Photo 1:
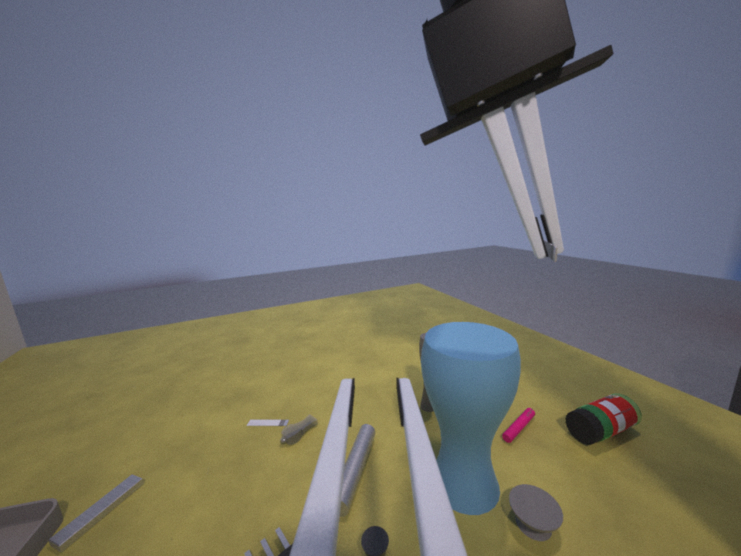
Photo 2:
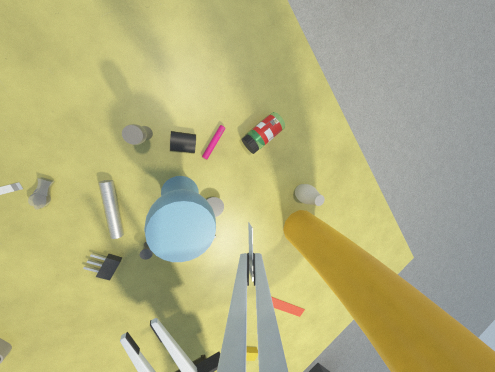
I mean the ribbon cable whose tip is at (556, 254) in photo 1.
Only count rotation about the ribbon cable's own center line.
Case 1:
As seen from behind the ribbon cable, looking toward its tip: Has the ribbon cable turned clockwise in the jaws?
no
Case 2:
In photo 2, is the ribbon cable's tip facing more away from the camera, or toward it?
away
